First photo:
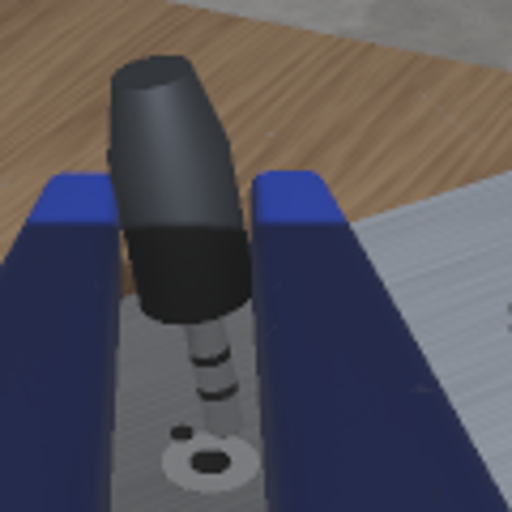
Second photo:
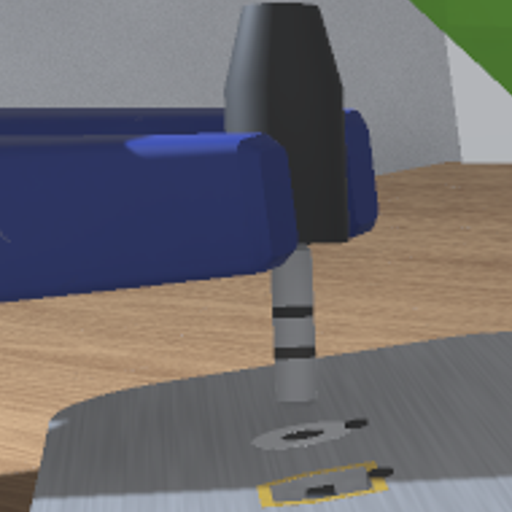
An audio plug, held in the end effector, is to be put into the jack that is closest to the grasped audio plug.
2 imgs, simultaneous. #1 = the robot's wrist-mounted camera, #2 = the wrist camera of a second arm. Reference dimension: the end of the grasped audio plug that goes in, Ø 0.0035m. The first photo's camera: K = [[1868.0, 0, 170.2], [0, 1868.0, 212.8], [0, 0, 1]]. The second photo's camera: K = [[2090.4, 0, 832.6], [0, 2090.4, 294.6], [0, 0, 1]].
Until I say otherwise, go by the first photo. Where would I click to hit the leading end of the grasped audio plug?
(226, 430)
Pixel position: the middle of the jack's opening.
(210, 461)
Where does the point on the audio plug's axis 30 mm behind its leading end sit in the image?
(162, 122)
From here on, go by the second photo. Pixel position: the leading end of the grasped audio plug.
(297, 406)
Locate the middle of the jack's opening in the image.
(302, 435)
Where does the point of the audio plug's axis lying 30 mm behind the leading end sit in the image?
(282, 58)
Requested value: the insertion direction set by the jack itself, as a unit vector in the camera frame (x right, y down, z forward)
[0.10, 0.98, 0.18]
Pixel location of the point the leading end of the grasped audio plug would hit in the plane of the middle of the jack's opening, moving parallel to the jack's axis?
(302, 439)
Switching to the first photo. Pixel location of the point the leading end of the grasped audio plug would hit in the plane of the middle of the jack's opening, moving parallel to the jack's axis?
(226, 457)
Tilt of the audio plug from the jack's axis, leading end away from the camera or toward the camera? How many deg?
Toward, 1°
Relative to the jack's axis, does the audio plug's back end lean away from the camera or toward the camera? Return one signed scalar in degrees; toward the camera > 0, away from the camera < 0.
-1
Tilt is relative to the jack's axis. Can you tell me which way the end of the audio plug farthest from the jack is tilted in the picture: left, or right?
Left
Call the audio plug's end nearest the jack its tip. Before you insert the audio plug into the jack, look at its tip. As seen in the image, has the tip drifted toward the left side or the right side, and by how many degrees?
The right side, 10 degrees
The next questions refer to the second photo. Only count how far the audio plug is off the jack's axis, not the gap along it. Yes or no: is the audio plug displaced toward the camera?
Yes
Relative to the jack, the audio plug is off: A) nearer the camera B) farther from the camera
A
